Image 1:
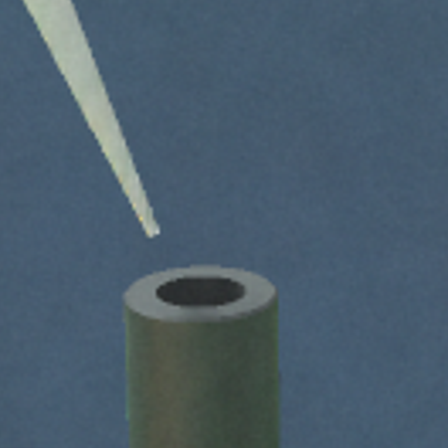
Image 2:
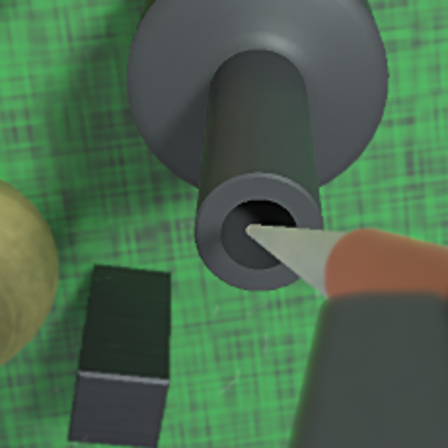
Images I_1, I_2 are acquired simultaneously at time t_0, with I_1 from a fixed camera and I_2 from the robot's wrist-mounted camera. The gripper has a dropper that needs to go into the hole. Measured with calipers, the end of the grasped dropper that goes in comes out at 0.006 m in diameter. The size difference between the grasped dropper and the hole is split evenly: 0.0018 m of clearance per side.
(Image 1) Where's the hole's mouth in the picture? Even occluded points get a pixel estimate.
(200, 291)
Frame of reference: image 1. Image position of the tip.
(154, 235)
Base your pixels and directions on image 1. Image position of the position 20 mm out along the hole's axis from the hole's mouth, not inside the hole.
(196, 107)
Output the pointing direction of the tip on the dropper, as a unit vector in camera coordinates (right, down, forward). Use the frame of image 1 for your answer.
[0.41, 0.91, 0.04]
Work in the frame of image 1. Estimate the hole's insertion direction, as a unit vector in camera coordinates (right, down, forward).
[0.03, 0.92, 0.38]
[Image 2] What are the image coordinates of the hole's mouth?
(259, 234)
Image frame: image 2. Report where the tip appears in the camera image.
(251, 230)
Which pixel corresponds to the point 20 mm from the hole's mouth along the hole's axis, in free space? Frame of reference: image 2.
(260, 345)
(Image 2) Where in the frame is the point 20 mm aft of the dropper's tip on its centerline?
(296, 248)
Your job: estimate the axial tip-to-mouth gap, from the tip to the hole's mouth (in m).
0.0064 m
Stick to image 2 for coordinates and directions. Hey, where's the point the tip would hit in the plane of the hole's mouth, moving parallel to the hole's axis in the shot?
(251, 200)
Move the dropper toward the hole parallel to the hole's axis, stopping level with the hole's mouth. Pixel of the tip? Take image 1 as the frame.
(156, 292)
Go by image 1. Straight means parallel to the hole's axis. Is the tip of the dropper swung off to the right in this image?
Yes.
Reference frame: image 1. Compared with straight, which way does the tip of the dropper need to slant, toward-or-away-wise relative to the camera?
Away from the camera
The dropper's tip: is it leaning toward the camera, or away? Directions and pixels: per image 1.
toward
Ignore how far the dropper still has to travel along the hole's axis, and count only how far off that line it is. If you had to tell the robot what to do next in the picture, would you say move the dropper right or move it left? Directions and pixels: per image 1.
I'd say move it right.
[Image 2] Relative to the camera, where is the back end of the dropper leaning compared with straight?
Toward the camera
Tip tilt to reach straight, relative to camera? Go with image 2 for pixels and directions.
27° toward the camera.
